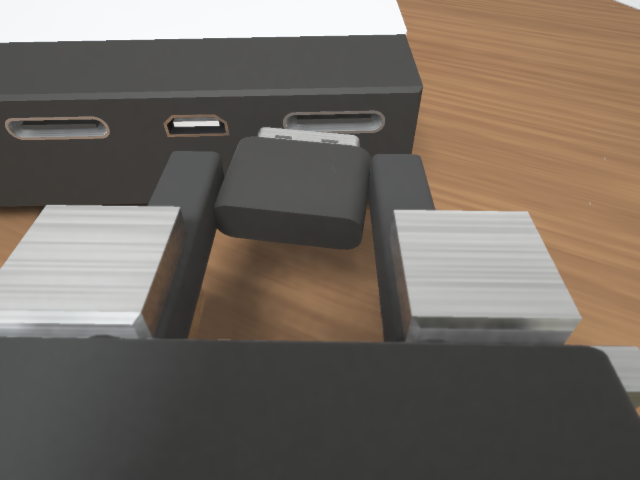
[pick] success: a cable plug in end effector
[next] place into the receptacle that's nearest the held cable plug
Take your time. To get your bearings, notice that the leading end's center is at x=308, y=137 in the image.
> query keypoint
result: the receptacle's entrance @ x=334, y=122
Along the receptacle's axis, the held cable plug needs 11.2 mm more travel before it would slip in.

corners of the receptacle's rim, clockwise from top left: x=285, y=115, x=382, y=113, x=380, y=130, x=287, y=132
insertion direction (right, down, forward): [-0.02, -0.74, 0.67]

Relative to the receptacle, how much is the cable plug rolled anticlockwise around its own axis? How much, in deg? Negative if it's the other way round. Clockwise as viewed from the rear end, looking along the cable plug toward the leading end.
-1
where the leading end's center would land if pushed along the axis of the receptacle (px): x=309, y=110
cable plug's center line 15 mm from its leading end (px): x=297, y=184

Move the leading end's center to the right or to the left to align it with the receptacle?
right

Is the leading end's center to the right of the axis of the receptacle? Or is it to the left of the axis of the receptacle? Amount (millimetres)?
6.0 mm left

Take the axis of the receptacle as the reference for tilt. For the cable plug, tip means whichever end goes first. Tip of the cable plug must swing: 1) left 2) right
1

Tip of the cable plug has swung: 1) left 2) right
2

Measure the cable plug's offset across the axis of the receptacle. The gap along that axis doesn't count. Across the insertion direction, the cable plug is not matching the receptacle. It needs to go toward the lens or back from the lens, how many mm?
Back from the lens, 3.5 mm.

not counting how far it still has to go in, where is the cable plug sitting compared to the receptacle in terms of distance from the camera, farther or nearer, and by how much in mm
nearer, 3.5 mm

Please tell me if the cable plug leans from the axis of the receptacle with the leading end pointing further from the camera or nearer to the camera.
nearer

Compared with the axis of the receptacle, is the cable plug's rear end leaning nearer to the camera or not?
no
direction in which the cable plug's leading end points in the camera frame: [0.14, -0.77, 0.62]
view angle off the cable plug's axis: 39 deg
